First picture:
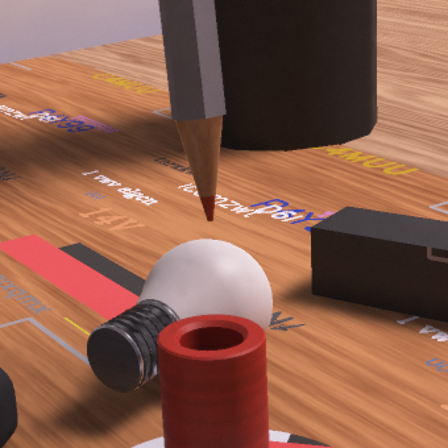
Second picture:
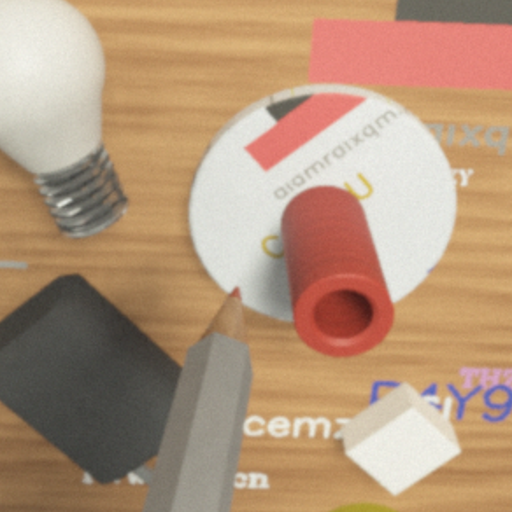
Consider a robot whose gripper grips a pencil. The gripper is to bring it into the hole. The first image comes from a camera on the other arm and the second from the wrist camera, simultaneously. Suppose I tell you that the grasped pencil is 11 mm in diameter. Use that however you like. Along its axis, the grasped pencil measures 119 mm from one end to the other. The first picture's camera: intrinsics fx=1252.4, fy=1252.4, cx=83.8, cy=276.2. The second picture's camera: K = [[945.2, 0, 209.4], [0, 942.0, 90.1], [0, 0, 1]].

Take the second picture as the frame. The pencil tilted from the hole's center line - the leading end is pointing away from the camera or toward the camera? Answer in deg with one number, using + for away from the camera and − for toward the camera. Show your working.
Leading end at (237, 288)
30 mm back along its center line: (212, 400)
If it were straight, that would be at (243, 407)
The difference has a component of 9.0 px toward the camera
At about 5.4 px/mm, that's 9.0 / 5.4 = 1.7 mm
Its rear end leans asin(1.7 / 30) = 3° that way, so its leading end points away from the camera
Final answer: 3
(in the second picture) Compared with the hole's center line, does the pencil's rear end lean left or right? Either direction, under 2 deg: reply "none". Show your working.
Leading end at (237, 288)
30 mm back along its center line: (212, 400)
If it were straight, that would be at (243, 407)
The difference has a component of 29.6 px left
At about 6.8 px/mm, that's 29.6 / 6.8 = 4.4 mm
Its rear end leans asin(4.4 / 30) = 8° that way, so its leading end points right
Final answer: Left
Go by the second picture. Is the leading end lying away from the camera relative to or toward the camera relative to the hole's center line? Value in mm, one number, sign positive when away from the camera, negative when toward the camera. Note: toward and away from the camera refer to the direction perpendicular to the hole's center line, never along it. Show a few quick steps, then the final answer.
The second picture: leading end at (237, 288), hole at (344, 317)
The first picture: leading end at (210, 220), hole at (210, 334)
Let g be the gap along the axis, d the offset away from the second picture's camera, and s the offset to the right in the second picture
s ≈ -18.8 mm
In the second picture it looks -8.4 mm out along the axis: 0.61 g + 0.79 d + 0.06 s = -8.4
In the first picture it looks 22.5 mm out along the axis: 0.91 g - 0.28 d - 0.3 s = 22.5
Solving: g = 12.7 mm, d = -19.0 mm
Final answer: -19.0
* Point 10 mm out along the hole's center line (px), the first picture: (208, 284)
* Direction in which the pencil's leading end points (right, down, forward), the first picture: [0.13, 0.97, 0.22]
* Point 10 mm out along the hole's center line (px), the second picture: (351, 350)
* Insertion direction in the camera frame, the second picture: [0.00, -0.39, 0.92]
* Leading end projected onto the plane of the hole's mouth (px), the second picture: (235, 249)
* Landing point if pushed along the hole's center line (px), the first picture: (213, 280)
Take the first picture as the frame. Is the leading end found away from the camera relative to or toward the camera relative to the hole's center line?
Away
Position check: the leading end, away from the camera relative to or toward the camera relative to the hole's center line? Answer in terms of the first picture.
Away
